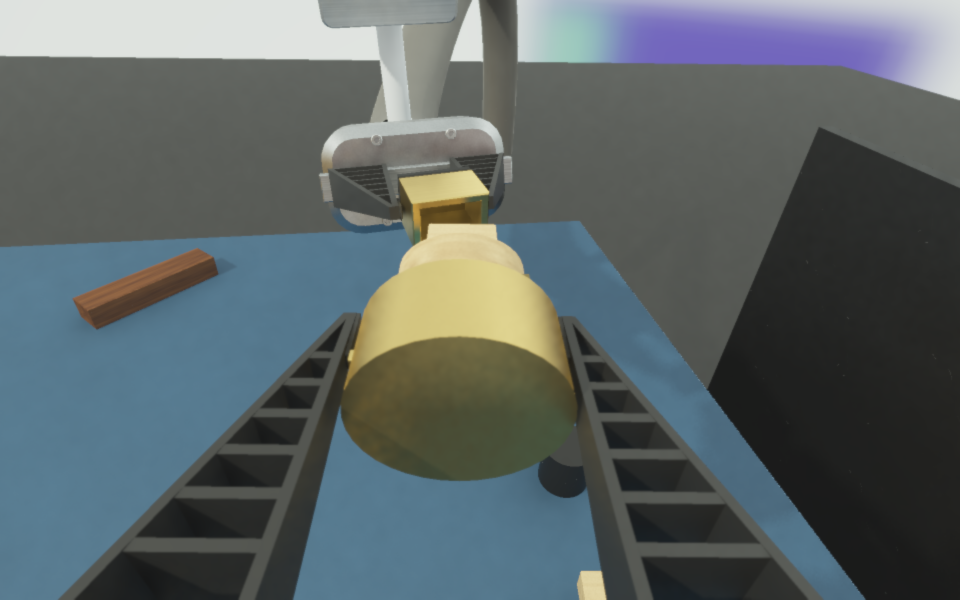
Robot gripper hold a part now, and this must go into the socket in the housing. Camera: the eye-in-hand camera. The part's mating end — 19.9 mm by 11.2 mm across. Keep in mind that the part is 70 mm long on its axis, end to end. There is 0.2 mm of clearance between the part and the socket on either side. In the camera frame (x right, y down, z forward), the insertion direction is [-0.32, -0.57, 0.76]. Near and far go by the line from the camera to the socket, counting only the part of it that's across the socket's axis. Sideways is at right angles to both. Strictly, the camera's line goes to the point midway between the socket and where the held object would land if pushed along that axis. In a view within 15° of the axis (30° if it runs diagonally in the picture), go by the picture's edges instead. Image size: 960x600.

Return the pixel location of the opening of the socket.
(451, 221)
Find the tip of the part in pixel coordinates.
(462, 239)
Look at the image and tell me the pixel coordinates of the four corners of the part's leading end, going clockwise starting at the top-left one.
(430, 223), (493, 224), (492, 254), (431, 253)
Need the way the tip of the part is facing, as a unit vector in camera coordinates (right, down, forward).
[-0.01, -0.60, 0.80]
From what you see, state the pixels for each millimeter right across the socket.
3.1
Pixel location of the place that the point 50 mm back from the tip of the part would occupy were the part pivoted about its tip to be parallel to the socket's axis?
(525, 344)
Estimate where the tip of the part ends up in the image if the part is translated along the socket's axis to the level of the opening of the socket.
(451, 221)
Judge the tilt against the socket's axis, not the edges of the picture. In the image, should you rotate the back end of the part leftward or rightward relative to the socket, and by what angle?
Rightward, 15.7°
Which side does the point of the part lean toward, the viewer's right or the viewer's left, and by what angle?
The viewer's right, 15.7°
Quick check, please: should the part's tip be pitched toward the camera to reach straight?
Yes
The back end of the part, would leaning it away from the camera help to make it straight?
Yes
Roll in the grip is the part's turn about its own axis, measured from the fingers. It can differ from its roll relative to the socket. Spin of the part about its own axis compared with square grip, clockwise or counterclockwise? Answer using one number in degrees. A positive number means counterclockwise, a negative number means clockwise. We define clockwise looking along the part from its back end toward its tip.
0.0
